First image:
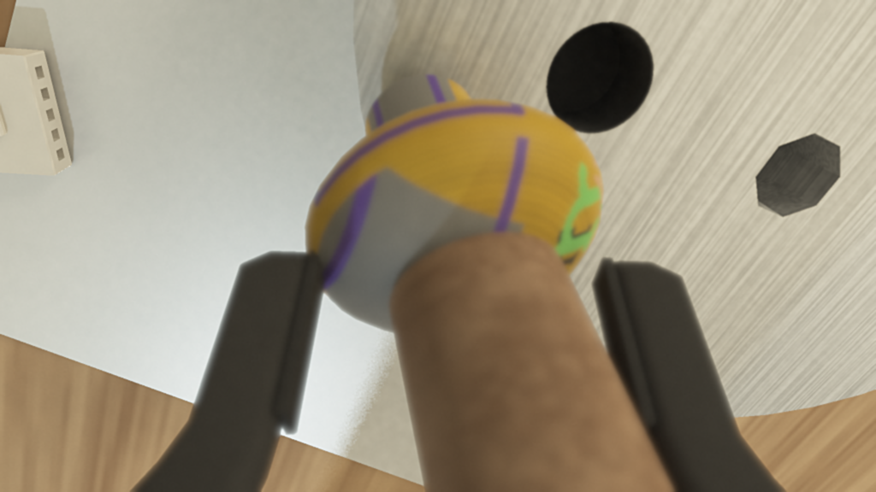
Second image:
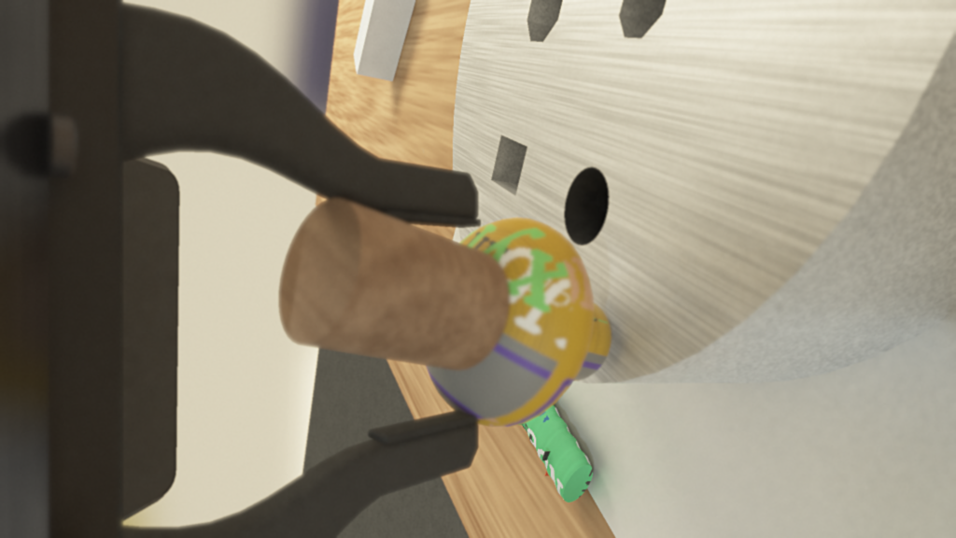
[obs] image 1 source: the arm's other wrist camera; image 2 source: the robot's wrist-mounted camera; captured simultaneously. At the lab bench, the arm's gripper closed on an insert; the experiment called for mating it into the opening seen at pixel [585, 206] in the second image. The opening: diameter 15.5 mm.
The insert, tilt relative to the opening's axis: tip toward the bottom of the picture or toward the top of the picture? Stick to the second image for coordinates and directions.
Down
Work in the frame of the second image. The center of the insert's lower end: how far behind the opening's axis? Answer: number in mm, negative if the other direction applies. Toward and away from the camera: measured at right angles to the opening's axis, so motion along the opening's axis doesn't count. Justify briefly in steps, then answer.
The second image: tip at [576, 339], opening at [585, 206]
The first image: tip at [419, 122], opening at [599, 80]
Let g be the gap along the axis, d the offset away from the second image's camera, and s the offset downward in the second image
s ≈ 25.5 mm
In the second image it looks -2.4 mm out along the axis: 0.84 g + 0.54 d - 0.07 s = -2.4
In the first image it looks 16.0 mm across the axis (down is positive): -0.92 d + 0.38 s = 16.0
Solving: g = 3.7 mm, d = -6.9 mm
So: -6.9
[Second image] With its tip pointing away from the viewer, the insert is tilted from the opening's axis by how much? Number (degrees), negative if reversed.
20
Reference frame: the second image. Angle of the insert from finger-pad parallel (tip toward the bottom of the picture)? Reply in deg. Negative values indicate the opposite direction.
13
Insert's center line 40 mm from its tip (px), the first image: [507, 383]
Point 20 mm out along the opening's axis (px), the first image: [661, 115]
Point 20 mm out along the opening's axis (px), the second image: [493, 193]
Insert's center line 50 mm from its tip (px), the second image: [349, 278]
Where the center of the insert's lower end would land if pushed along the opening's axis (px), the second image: [593, 340]
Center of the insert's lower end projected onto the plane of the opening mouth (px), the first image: [418, 115]
